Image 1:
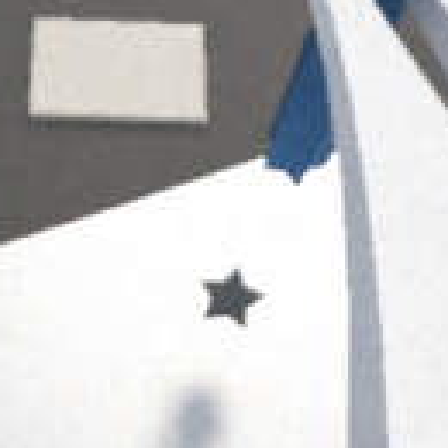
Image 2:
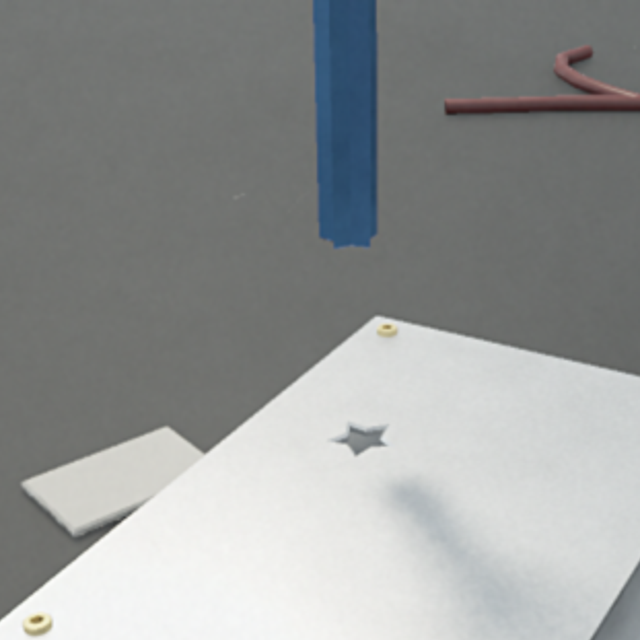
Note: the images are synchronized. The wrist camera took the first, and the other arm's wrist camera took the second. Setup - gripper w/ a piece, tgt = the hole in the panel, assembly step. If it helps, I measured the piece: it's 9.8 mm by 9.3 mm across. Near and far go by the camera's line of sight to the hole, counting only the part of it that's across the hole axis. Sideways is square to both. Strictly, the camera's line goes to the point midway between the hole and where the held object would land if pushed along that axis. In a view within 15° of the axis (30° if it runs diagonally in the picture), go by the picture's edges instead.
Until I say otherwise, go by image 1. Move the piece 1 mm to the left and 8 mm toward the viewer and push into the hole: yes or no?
No. Swing the piece's top 2 degrees to the left and 2 degrees toward the viewer, pivoting on its lower end. Twist it 17 degrees anticlockwise, as seen from its top. Then make that move, and push it straight in.
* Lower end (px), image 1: (292,159)
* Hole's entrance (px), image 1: (231,297)
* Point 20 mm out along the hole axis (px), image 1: (251,244)
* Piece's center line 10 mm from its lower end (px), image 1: (309,122)
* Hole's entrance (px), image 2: (362,437)
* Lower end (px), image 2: (349,240)
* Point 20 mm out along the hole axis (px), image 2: (358,335)
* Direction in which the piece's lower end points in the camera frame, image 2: [-0.03, 0.86, 0.51]
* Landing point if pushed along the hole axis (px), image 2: (356,414)
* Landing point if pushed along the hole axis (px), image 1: (254,258)

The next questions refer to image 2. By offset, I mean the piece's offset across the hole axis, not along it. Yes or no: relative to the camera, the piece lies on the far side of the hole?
Yes
